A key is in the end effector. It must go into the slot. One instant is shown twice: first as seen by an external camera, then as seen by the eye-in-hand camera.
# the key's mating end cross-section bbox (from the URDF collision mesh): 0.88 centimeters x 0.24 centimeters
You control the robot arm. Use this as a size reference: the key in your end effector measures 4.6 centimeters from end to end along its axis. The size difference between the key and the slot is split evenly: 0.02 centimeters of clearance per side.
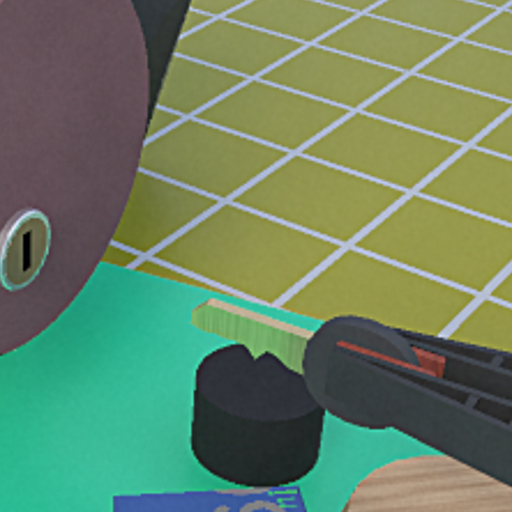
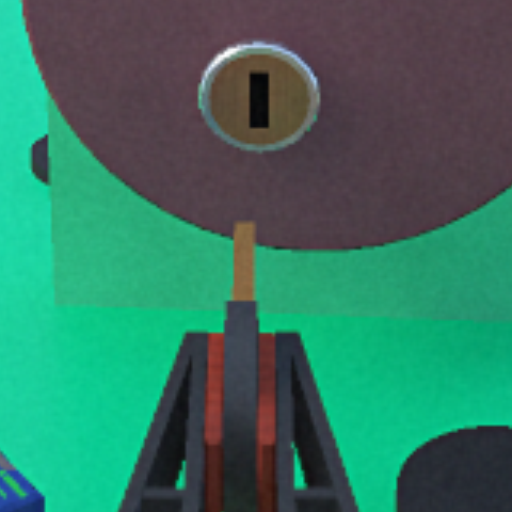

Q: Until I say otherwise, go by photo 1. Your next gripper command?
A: It's lined up and straight, so push it straight in.

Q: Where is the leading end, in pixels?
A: (193, 314)

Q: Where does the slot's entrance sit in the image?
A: (26, 251)

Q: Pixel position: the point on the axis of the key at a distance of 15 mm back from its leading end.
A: (263, 339)

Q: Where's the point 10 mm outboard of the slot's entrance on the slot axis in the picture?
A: (66, 266)

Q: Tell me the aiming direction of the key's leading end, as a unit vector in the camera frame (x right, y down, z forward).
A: [-0.85, -0.29, 0.43]

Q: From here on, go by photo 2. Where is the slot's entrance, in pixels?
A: (259, 100)

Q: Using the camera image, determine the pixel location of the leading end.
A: (244, 241)

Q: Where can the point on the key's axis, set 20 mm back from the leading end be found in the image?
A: (243, 331)

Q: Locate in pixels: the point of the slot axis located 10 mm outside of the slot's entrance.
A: (256, 130)

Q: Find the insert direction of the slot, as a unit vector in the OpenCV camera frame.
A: [0.04, -0.40, 0.92]

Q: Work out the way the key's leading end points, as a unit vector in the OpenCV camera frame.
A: [0.00, -0.39, 0.92]

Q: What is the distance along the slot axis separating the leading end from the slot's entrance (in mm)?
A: 40.4

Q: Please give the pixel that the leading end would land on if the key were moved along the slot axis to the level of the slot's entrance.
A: (258, 100)

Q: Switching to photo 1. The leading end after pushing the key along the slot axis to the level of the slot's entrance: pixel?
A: (26, 251)
